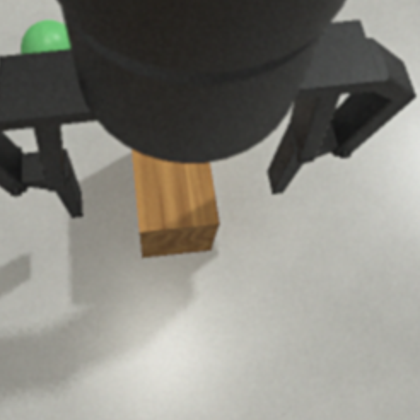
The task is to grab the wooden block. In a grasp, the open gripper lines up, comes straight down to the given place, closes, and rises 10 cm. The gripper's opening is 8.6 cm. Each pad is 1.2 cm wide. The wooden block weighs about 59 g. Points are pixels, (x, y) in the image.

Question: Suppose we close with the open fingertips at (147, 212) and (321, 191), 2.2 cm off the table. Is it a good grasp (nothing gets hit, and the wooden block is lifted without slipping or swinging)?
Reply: No.
